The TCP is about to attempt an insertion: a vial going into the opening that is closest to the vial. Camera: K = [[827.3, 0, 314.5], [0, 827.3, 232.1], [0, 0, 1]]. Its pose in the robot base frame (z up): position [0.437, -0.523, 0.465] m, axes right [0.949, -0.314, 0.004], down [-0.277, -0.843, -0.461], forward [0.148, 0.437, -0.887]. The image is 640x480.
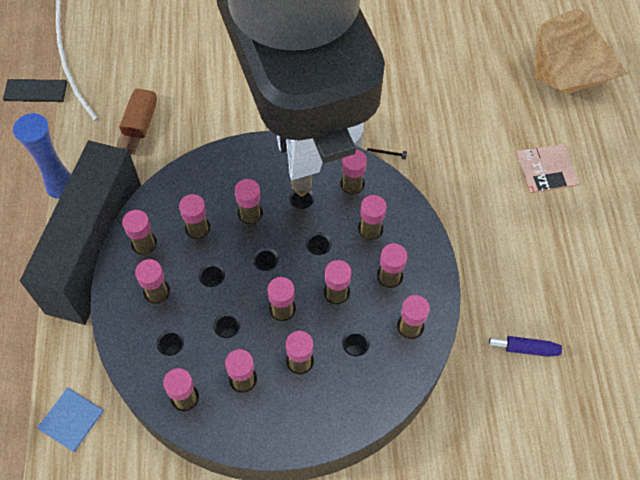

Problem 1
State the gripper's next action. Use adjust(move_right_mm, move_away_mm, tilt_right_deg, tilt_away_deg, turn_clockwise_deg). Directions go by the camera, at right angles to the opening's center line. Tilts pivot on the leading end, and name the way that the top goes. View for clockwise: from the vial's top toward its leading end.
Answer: adjust(-0.1, 0.1, 0, 0, 0)
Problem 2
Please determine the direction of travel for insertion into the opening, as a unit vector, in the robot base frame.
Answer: [0.00, 0.00, -1.00]
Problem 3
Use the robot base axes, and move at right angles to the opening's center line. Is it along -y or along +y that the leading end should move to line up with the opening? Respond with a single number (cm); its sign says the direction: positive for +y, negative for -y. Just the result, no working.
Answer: 0.02
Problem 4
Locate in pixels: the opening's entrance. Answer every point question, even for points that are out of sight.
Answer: [301, 198]
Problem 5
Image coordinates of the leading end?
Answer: [301, 194]
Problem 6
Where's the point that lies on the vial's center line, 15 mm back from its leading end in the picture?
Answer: [301, 181]
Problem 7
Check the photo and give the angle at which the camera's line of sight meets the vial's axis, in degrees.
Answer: 30°
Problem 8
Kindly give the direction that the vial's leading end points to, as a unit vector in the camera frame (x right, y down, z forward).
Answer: [-0.01, 0.46, 0.89]
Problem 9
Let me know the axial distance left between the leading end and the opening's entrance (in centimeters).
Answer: 0.47 cm
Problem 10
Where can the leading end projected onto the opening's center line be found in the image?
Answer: [301, 194]
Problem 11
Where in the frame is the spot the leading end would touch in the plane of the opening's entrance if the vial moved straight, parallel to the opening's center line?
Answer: [302, 198]
